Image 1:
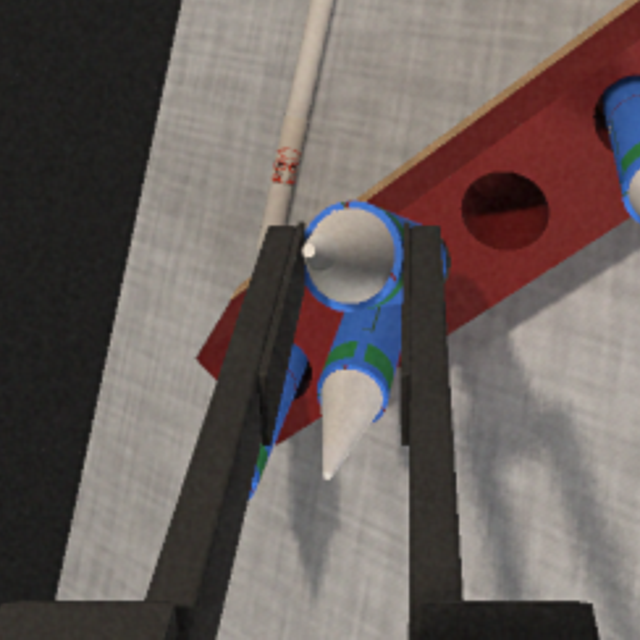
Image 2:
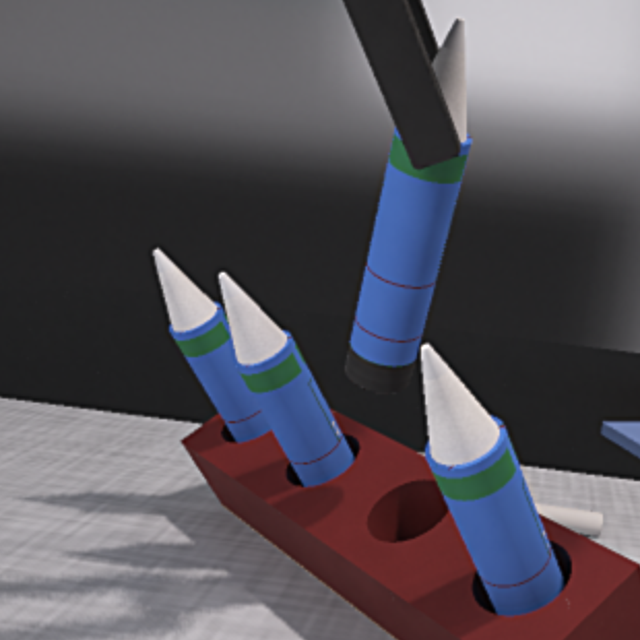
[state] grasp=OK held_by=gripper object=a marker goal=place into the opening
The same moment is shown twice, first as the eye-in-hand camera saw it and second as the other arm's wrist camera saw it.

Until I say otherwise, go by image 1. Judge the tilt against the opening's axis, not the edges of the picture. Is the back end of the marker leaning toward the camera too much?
Yes

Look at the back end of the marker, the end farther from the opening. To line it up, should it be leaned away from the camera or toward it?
Away

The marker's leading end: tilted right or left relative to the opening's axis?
right

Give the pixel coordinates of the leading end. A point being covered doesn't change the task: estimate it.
(415, 262)

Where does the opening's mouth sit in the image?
(504, 211)

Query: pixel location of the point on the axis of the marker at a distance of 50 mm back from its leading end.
(374, 257)

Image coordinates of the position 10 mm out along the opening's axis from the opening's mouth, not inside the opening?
(503, 229)

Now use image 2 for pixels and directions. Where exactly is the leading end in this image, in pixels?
(376, 377)

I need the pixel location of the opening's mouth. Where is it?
(409, 510)

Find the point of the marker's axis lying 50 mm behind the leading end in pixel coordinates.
(416, 208)

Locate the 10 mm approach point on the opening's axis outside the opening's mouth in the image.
(396, 483)

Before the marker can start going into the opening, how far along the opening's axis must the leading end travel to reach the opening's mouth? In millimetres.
31.5 mm

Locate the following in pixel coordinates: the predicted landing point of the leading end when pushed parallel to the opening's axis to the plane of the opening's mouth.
(416, 462)

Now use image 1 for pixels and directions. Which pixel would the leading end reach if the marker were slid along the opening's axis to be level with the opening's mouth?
(431, 202)
